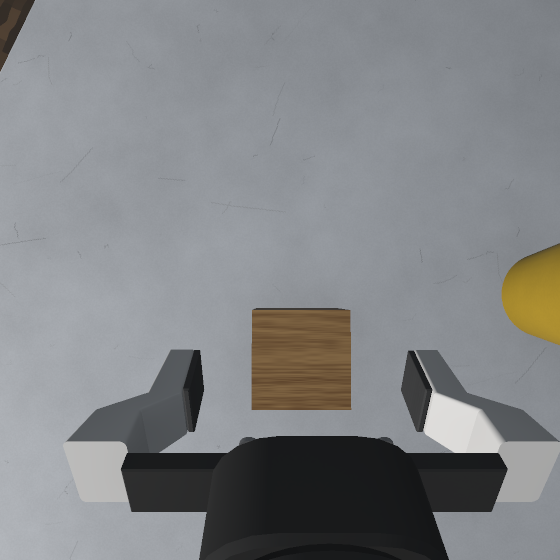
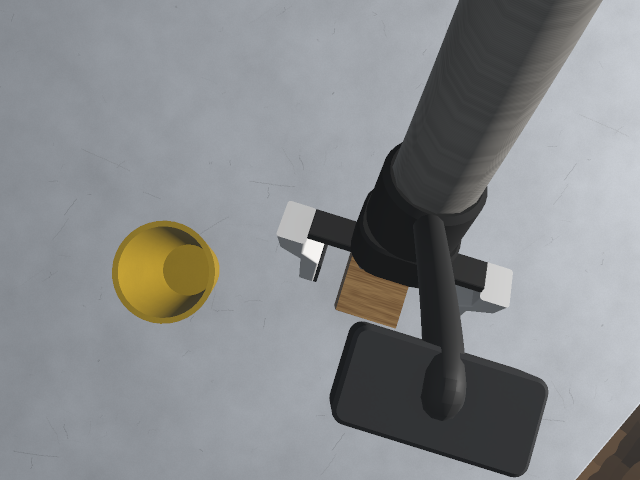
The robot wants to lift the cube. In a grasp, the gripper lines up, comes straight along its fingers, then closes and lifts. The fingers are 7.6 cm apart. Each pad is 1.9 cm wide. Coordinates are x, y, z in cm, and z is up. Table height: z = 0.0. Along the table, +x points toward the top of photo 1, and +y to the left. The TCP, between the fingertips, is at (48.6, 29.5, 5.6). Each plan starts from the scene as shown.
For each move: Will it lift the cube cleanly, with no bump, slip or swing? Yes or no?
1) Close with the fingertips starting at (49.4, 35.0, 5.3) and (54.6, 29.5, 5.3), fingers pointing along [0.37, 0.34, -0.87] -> No
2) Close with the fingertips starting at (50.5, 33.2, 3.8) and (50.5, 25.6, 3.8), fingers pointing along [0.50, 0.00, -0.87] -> Yes
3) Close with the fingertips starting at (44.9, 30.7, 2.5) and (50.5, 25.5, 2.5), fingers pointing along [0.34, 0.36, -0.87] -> No
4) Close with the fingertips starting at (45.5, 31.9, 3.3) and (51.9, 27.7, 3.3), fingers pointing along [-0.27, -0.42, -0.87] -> Yes
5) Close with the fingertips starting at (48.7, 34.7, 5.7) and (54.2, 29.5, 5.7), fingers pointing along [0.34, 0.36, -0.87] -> No
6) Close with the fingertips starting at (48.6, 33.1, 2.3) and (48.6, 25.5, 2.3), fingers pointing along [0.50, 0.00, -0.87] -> Yes
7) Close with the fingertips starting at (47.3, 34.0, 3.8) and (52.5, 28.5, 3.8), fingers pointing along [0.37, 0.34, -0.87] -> No
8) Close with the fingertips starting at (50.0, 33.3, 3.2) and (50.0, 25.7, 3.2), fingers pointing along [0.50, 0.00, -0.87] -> Yes
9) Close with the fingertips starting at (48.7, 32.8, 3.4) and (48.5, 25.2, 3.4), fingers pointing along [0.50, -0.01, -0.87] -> Yes
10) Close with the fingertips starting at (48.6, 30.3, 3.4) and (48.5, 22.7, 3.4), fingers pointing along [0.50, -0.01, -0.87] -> No
